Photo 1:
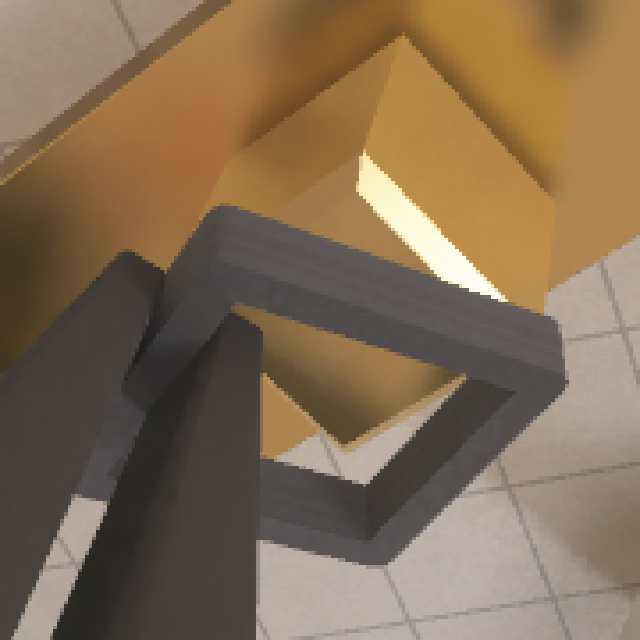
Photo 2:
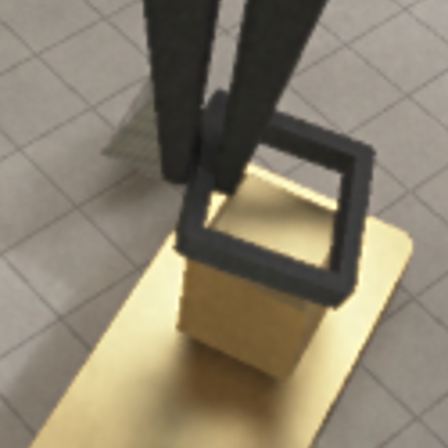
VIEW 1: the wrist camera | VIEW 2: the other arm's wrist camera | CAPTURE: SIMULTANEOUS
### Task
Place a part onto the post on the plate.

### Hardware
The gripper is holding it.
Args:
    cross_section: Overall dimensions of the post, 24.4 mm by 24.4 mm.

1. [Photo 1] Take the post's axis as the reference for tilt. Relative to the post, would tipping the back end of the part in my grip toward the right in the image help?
No
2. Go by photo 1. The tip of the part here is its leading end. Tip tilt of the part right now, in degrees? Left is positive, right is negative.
+14°
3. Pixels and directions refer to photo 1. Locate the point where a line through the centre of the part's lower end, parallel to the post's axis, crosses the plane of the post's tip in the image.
(326, 321)
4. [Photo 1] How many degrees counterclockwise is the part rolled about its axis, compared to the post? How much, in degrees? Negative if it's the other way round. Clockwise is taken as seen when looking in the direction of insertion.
18
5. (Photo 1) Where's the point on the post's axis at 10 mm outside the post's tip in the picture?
(328, 396)
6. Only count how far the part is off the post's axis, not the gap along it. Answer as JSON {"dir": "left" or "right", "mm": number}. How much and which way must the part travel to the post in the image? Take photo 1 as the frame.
{"dir": "right", "mm": 2}
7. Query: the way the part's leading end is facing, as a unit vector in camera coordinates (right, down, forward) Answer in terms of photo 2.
[-0.32, 0.40, 0.86]
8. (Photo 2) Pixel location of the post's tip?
(275, 232)
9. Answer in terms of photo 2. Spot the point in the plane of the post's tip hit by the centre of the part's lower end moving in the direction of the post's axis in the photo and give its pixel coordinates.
(264, 234)
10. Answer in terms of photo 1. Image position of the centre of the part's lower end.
(309, 374)
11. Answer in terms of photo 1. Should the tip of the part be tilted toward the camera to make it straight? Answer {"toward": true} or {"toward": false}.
{"toward": false}
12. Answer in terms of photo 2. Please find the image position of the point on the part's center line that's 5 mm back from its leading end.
(281, 193)
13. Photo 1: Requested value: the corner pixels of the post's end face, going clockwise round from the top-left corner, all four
(190, 305), (357, 191), (508, 347), (343, 447)
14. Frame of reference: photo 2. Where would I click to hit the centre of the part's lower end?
(270, 207)
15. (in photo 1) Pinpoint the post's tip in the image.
(349, 326)
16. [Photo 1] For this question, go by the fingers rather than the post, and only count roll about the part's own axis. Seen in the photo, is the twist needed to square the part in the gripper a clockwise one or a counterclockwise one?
It's a clockwise twist.
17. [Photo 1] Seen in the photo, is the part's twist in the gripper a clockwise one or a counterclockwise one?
It's a counterclockwise twist.
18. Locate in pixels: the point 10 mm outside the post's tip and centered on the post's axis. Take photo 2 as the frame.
(283, 197)
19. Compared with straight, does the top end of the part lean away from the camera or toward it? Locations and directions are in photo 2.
toward
